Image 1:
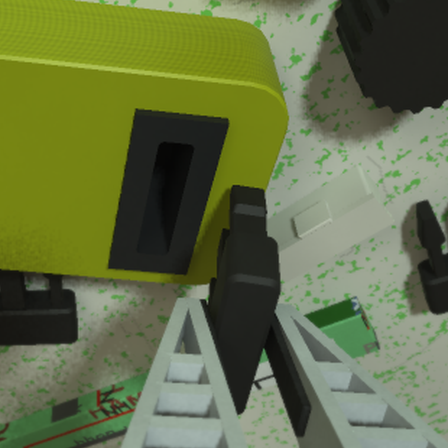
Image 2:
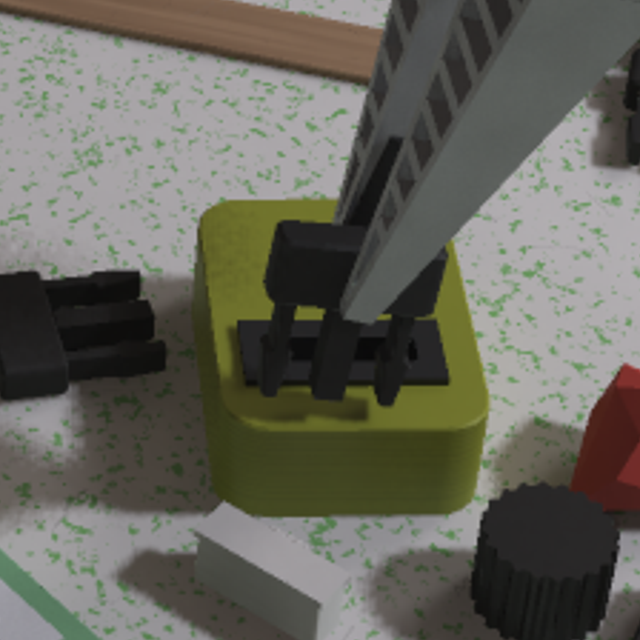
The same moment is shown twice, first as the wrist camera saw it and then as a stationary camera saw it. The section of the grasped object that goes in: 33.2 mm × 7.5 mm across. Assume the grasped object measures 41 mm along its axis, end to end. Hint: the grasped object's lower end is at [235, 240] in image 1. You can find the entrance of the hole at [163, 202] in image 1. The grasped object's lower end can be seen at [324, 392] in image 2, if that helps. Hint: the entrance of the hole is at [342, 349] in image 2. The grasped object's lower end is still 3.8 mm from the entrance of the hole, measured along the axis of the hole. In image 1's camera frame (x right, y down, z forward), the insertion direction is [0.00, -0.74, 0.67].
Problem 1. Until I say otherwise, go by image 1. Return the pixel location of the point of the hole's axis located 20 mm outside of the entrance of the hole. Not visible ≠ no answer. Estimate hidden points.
[168, 261]
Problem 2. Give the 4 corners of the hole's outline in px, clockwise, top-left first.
[159, 141], [195, 144], [167, 255], [135, 253]
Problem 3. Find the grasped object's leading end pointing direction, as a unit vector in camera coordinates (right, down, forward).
[0.13, -0.62, 0.77]
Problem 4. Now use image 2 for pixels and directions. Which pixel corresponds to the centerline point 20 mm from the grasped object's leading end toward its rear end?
[343, 317]
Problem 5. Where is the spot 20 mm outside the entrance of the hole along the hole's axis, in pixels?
[350, 282]
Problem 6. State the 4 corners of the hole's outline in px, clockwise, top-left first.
[267, 337], [414, 337], [418, 360], [270, 361]
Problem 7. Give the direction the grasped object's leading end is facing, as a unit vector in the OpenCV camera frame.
[-0.13, 0.86, 0.49]
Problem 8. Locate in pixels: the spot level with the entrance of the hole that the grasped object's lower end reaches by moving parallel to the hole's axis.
[323, 404]
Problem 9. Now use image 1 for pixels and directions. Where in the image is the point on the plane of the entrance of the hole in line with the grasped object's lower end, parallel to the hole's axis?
[233, 230]
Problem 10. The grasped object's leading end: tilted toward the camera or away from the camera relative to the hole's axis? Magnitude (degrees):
10 degrees away
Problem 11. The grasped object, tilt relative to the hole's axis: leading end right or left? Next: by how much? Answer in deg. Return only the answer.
6 degrees right
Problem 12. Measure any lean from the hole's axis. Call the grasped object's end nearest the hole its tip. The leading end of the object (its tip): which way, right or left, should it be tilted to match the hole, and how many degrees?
Left, 6°
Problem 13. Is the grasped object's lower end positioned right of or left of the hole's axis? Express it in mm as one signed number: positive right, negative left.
15.6
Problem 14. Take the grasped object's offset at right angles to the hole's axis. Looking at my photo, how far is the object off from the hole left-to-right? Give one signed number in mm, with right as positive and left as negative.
+15.6 mm
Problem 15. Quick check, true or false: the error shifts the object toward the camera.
False
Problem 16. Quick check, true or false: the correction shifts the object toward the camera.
True
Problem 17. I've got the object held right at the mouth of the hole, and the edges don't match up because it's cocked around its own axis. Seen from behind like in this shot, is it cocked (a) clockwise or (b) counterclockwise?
b
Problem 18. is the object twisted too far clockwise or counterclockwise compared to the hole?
counterclockwise
